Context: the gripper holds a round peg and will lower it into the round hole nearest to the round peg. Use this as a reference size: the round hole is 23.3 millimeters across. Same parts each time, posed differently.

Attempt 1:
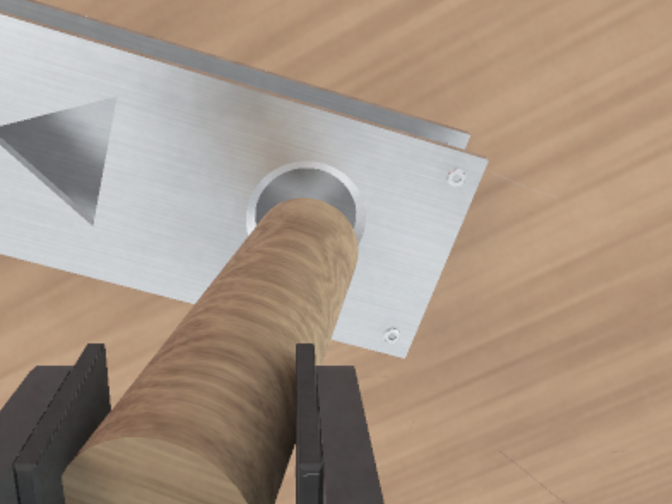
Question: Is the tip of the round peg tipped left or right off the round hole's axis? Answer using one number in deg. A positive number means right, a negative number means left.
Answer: +10
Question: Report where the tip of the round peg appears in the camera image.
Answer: [305, 249]
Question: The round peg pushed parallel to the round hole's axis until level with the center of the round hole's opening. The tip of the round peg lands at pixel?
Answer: [304, 230]

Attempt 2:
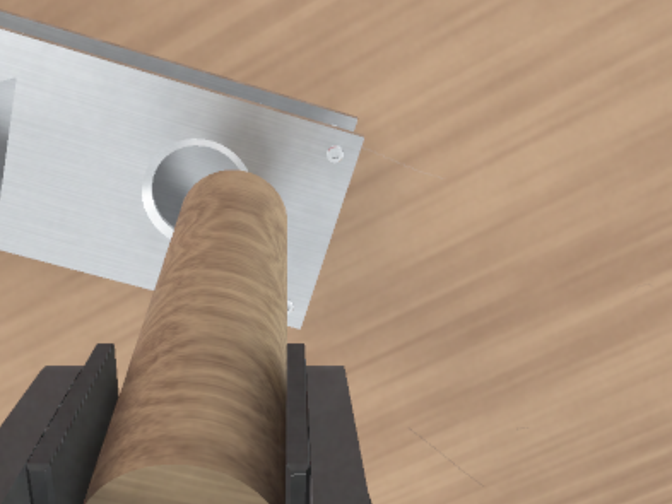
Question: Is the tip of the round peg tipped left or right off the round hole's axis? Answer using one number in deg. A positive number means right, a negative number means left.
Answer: -1
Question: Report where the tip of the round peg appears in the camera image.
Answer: [233, 221]
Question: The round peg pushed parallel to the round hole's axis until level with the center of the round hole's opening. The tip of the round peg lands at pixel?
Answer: [240, 187]
